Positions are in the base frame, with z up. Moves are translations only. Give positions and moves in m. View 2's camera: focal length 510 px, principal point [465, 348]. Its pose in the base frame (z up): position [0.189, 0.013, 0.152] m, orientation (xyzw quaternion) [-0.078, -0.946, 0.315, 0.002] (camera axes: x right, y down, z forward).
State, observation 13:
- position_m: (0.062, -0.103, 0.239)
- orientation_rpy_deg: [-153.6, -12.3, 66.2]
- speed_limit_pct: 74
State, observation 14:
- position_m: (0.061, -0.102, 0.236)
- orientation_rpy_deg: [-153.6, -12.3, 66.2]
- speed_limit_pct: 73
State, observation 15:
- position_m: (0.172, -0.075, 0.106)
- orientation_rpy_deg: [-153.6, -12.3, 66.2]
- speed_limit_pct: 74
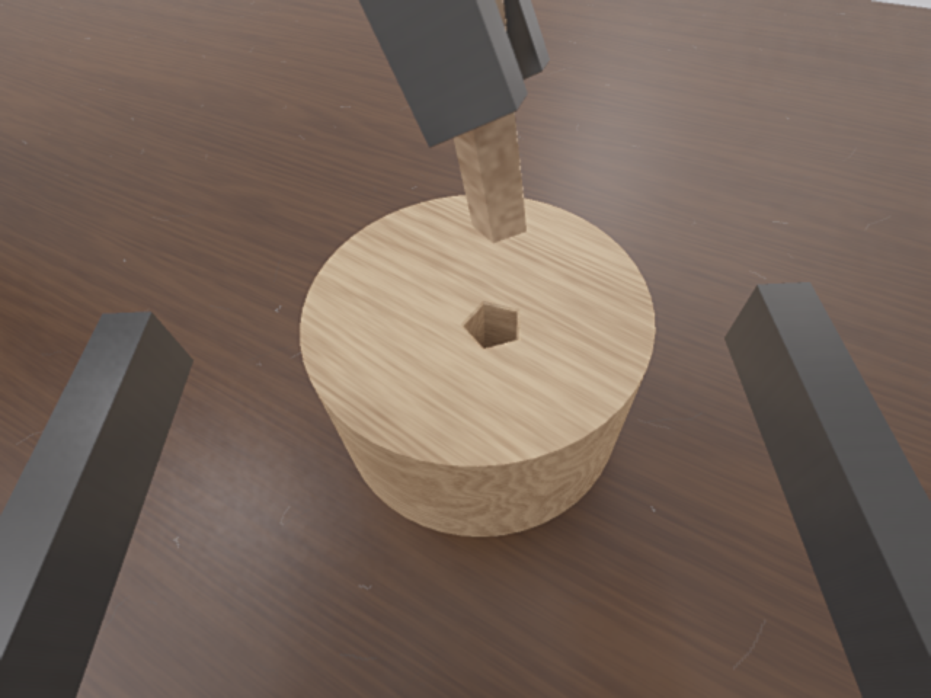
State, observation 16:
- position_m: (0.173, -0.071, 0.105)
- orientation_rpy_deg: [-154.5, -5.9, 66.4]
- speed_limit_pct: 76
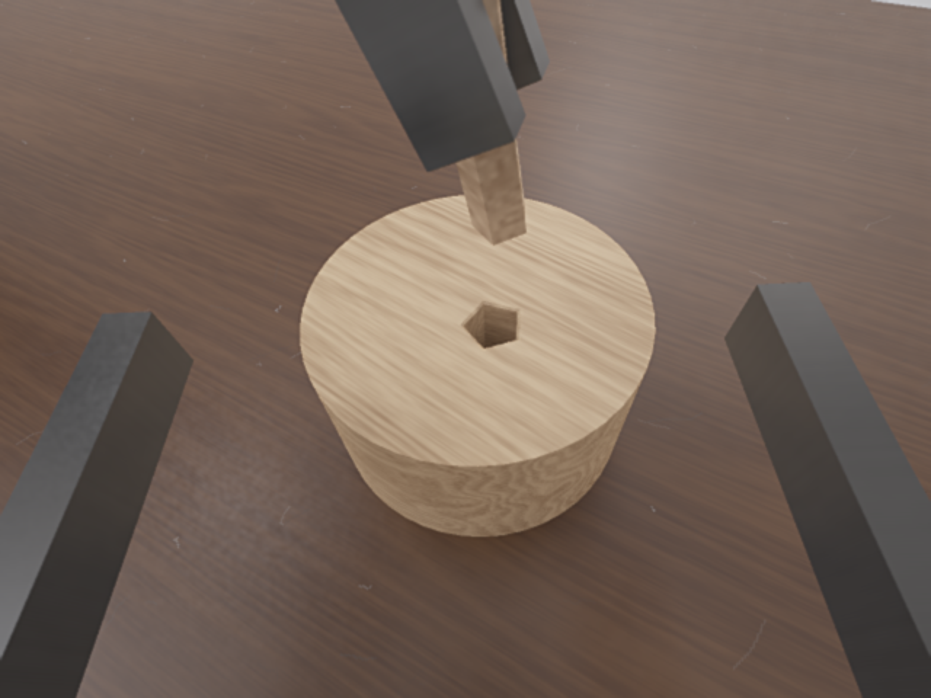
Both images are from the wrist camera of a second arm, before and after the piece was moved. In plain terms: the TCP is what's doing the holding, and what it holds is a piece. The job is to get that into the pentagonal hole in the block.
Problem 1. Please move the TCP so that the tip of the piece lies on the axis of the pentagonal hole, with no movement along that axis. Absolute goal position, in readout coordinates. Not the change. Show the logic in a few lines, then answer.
Now at (0.173, -0.071, 0.105)
Move by (0.004, 0.008, 0.000)
x: 0.173 + 0.004 = 0.177
y: -0.071 + 0.008 = -0.063
z: 0.105 + 0.000 = 0.105
Final answer: (0.177, -0.063, 0.105)

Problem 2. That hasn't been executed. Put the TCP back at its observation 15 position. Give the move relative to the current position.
(-0.001, -0.004, 0.001)

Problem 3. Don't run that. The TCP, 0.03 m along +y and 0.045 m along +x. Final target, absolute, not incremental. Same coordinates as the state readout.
(0.218, -0.041, 0.105)
